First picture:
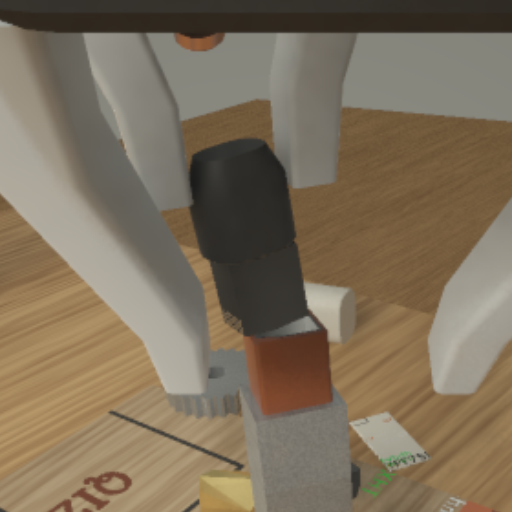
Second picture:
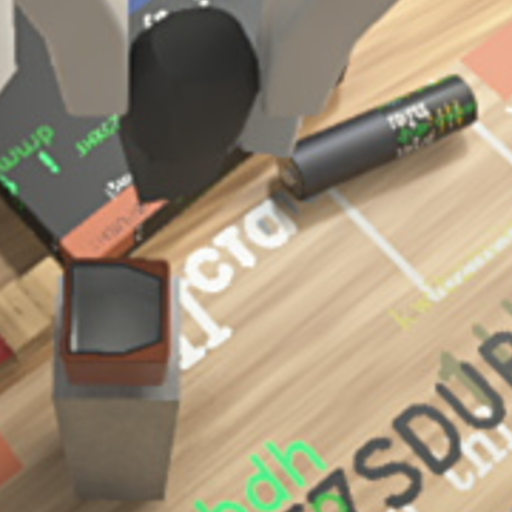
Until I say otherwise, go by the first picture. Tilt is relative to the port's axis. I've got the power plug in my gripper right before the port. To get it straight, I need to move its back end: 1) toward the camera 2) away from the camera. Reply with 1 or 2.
2

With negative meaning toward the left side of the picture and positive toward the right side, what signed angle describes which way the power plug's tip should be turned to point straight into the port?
-4.6°

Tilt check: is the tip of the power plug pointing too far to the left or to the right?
right

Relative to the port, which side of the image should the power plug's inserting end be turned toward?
Left

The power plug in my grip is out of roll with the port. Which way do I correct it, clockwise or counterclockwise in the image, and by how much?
Clockwise, by 15.6°.

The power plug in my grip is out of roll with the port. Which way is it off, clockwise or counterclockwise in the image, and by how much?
Counterclockwise, by 15.6°.

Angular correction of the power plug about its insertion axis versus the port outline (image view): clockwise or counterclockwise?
clockwise

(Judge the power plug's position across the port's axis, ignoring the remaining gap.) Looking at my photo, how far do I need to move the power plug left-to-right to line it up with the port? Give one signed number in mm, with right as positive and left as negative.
+4 mm

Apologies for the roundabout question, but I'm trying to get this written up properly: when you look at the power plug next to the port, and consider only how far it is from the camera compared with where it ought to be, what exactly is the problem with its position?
It's too close to the camera

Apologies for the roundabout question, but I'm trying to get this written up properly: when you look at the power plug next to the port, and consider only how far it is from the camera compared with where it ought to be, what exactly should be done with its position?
Move it farther from the camera

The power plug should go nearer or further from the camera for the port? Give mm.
Further, 25 mm.
